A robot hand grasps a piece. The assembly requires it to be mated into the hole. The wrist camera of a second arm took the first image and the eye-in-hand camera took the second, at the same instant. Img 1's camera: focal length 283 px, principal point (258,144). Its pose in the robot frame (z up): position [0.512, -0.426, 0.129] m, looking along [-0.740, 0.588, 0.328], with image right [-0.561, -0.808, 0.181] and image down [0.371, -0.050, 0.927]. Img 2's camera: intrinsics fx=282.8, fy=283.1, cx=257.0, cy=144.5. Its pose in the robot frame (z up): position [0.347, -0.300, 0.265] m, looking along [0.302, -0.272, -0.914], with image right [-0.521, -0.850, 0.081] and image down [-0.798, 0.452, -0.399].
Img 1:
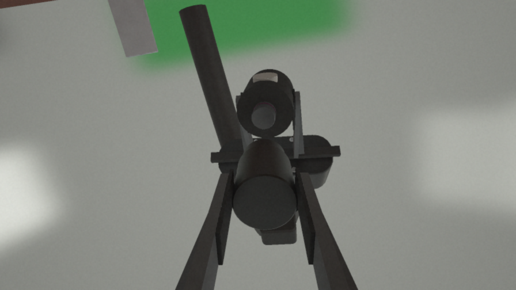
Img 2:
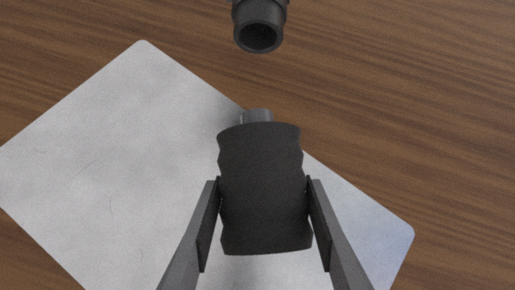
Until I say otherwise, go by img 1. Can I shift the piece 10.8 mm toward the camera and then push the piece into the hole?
Not yet. That move goes the wrong way. Swing the piece's tail end 6 degrees left and 6 degrees away from the camera, pivoting on its tip. Shift the piece 10.8 mm away from the camera. Then push it straight in.
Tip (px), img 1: (263,118)
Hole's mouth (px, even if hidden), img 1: (264,158)
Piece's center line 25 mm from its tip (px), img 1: (267,103)
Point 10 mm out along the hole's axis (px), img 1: (264,150)
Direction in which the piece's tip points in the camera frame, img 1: [-0.12, 0.47, -0.88]
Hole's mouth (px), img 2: (258,38)
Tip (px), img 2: (256,114)
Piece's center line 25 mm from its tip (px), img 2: (261,176)
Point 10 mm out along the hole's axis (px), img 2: (257,58)
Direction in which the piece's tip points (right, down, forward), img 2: [-0.08, -0.96, 0.28]
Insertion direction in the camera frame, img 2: [0.04, -0.93, 0.36]
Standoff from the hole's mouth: 28.5 mm
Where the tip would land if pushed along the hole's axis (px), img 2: (259,55)
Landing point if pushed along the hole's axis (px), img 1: (263,137)

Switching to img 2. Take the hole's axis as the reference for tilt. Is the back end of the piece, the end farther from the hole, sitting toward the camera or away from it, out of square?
Away from it

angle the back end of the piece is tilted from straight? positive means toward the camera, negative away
-5°
